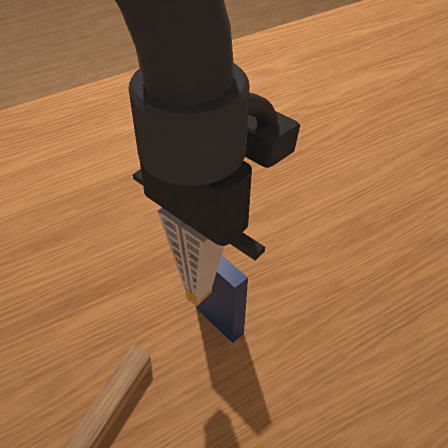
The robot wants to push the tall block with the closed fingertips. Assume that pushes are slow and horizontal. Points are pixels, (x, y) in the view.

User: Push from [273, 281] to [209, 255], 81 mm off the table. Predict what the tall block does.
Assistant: It starts to tip over.

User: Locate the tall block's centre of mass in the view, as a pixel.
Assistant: [219, 294]
